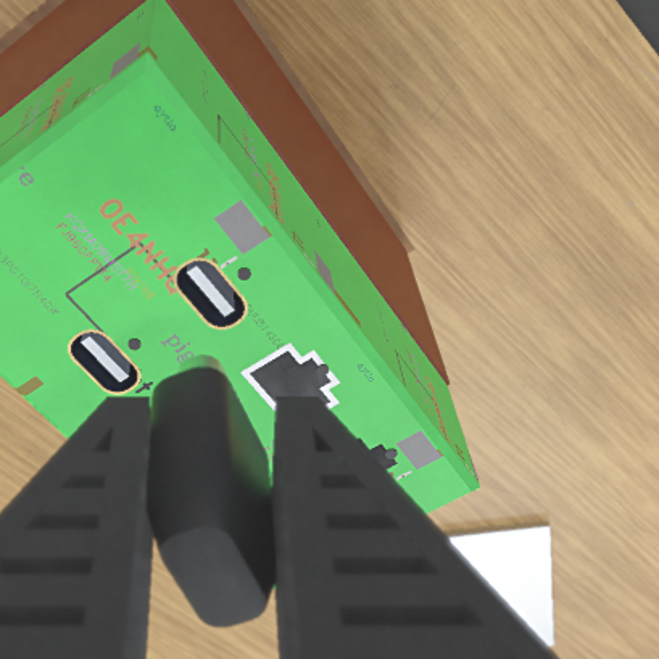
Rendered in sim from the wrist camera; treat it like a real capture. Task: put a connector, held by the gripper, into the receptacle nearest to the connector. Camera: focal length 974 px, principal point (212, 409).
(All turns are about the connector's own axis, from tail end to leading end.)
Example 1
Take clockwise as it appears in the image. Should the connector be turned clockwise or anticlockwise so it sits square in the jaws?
clockwise
